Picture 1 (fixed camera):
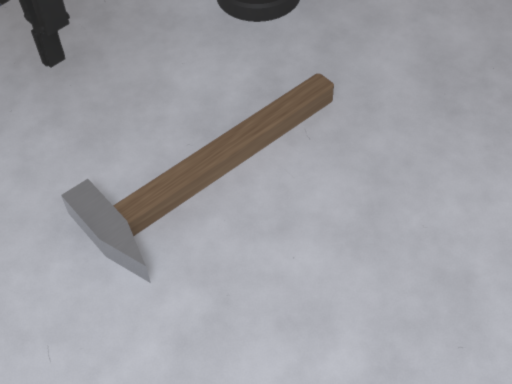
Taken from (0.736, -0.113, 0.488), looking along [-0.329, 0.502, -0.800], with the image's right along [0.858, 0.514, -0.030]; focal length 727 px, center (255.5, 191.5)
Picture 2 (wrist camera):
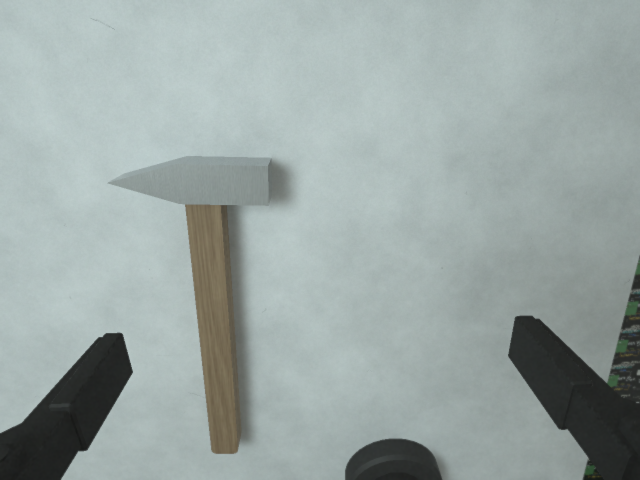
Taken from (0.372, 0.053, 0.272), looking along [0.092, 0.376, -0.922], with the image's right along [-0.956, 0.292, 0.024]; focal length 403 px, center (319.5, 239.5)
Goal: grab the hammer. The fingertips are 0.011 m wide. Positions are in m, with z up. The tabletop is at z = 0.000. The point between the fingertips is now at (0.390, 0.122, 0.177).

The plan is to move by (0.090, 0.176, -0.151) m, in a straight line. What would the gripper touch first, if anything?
Nothing
